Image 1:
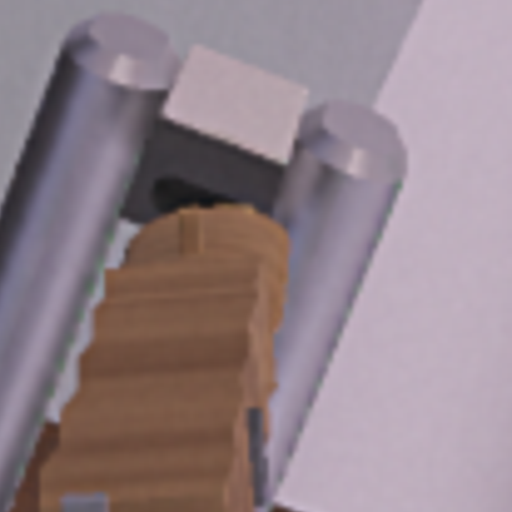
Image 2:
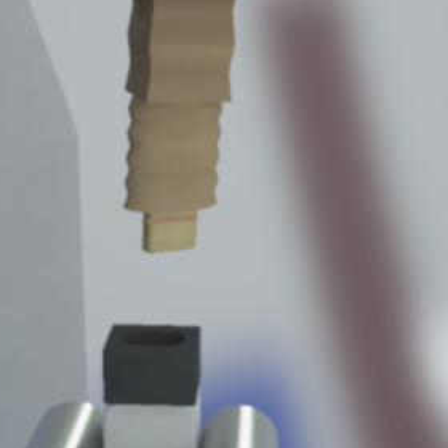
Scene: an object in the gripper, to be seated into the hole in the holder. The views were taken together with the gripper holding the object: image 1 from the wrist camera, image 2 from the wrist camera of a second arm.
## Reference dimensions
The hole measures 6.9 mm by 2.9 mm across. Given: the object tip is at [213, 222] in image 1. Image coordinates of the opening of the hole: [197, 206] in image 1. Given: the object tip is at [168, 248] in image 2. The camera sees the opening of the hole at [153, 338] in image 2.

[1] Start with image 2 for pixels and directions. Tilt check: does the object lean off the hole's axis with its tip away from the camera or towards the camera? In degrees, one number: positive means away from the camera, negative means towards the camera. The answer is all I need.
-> -2
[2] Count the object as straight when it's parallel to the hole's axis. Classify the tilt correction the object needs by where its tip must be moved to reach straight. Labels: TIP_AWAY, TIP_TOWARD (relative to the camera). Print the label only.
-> TIP_AWAY
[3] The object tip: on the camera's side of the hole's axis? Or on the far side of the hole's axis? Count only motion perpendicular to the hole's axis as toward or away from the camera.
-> far side
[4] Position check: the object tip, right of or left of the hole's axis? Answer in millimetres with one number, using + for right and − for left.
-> +2
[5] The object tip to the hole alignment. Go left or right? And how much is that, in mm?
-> 2 mm left
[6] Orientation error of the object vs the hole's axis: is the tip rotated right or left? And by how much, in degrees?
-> 3° left
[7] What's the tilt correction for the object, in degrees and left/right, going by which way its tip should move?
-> 3° right
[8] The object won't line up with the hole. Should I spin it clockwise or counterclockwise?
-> Spin it 26° clockwise.
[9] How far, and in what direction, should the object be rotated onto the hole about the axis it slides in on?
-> 26 degrees clockwise
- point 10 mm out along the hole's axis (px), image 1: [176, 264]
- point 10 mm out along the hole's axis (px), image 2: [152, 249]
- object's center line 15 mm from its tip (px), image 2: [176, 112]
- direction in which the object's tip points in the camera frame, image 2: [-0.07, 0.99, 0.12]
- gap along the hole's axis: 9 mm
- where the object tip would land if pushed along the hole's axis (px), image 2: [168, 324]
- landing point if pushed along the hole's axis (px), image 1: [230, 173]
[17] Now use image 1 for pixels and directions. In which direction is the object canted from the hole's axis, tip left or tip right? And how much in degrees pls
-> 3° left
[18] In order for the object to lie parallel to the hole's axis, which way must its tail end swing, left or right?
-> left
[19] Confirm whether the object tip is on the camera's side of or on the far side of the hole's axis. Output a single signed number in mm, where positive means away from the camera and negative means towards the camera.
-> -3
